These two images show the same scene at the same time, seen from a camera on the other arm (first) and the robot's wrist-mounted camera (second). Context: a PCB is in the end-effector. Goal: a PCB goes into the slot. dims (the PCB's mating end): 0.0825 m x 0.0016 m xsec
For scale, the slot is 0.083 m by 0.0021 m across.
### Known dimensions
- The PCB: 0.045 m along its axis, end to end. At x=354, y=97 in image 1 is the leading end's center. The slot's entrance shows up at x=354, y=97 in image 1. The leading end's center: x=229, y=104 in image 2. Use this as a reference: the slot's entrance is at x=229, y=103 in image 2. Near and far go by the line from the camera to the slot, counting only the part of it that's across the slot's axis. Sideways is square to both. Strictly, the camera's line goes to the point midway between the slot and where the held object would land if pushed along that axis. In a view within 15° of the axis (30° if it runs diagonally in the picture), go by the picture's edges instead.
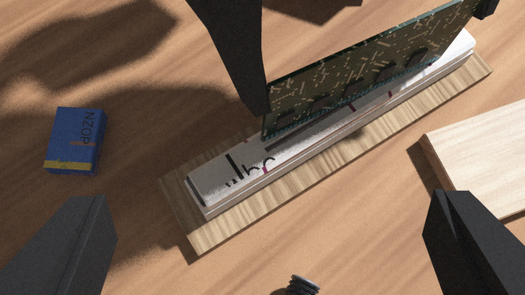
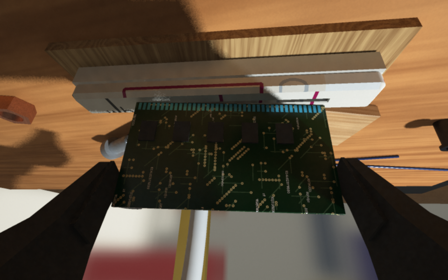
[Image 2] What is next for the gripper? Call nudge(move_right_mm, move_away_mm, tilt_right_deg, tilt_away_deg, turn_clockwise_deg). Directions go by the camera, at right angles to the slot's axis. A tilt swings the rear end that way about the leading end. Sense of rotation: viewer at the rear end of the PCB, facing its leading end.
nudge(0.2, 0.0, -1, -2, -5)
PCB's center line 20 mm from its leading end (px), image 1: x=367, y=71
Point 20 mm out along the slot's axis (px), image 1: x=365, y=71
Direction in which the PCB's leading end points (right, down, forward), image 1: [-0.05, 0.34, 0.94]
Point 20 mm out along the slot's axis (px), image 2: x=228, y=144
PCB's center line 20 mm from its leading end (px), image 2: x=228, y=146
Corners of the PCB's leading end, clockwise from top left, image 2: x=140, y=101, x=320, y=104, x=318, y=106, x=142, y=103
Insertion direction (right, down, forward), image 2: [0.04, -0.90, 0.43]
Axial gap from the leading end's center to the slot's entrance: 0.5 mm
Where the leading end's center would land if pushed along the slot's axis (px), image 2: x=229, y=103
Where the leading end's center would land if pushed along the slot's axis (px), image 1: x=353, y=97

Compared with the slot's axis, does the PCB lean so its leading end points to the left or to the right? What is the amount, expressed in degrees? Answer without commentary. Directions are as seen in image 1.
1.7° left

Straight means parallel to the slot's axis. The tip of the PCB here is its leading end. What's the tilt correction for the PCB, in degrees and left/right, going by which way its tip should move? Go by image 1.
1.7° right
